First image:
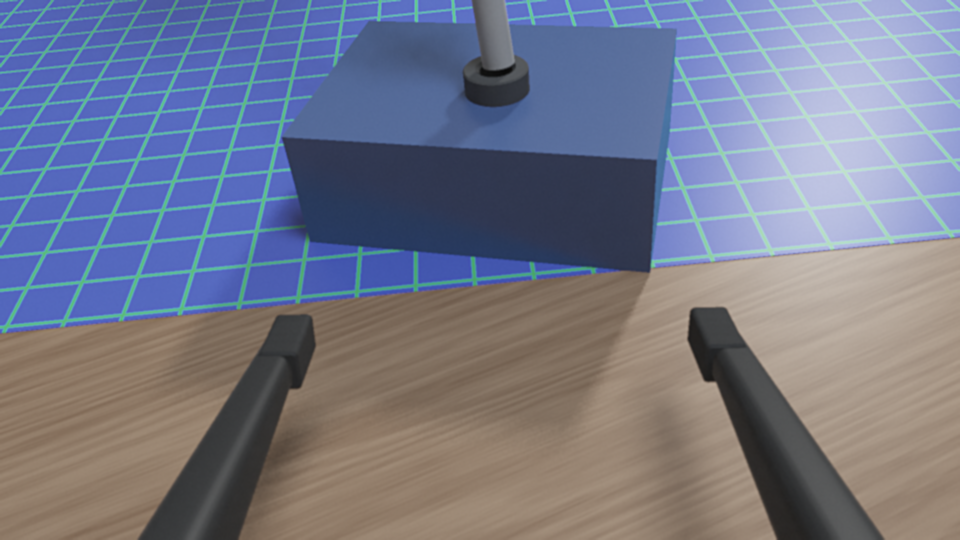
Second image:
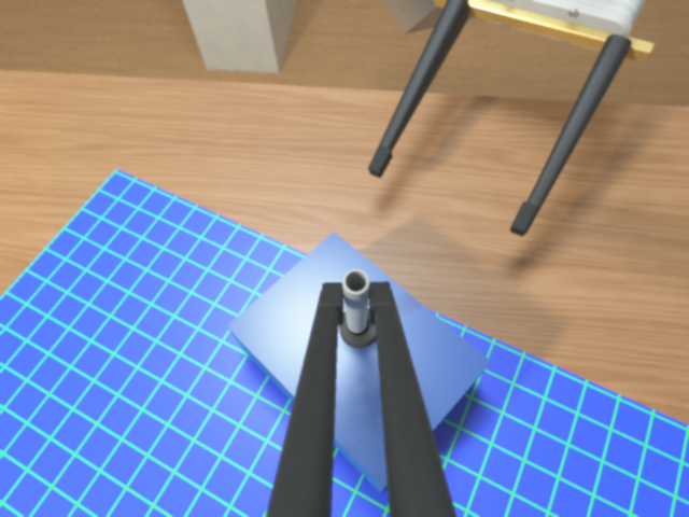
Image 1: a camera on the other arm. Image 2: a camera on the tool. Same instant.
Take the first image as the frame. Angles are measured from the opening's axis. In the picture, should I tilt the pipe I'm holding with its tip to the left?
Yes
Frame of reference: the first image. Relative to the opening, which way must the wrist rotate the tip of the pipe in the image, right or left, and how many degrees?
Left, 4.9 degrees
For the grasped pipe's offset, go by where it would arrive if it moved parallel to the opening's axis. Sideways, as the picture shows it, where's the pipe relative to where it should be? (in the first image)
Too far right
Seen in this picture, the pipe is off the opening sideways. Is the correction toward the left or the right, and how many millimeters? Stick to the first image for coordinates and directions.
Toward the left, 1 mm
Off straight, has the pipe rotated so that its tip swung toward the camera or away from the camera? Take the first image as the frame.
Toward the camera
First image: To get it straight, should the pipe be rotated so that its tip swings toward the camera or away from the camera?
Away from the camera
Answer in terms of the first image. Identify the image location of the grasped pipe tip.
[498, 63]
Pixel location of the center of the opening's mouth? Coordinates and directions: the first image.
[495, 67]
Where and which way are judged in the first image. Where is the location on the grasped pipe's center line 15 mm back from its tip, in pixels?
[488, 5]
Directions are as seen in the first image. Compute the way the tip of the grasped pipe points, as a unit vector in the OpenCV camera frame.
[0.17, 0.83, 0.54]
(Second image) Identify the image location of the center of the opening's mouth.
[359, 324]
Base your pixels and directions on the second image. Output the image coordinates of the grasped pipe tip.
[356, 323]
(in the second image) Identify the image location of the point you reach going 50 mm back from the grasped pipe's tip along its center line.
[356, 291]
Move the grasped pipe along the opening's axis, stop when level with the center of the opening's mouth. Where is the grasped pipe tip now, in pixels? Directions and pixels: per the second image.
[356, 323]
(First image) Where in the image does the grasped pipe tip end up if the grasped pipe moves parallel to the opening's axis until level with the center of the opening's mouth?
[498, 66]
